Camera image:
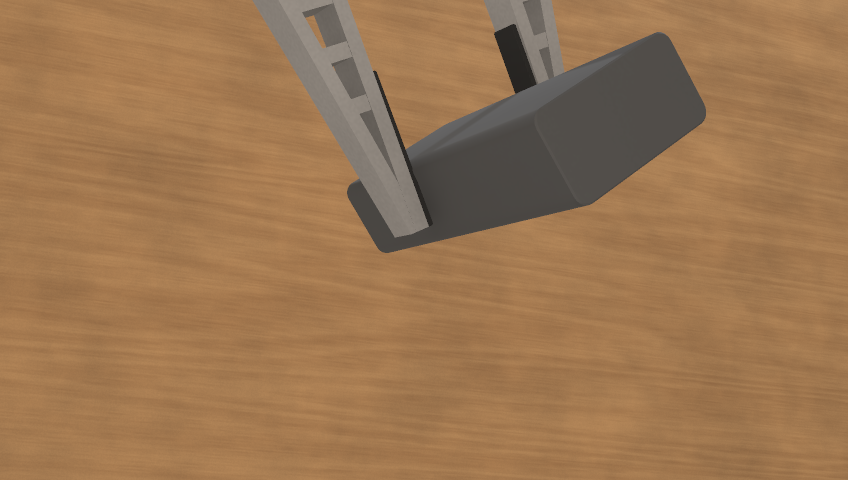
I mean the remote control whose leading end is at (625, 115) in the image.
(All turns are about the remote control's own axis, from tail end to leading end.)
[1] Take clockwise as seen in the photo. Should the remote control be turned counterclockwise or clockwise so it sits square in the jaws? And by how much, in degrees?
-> clockwise, 9 degrees
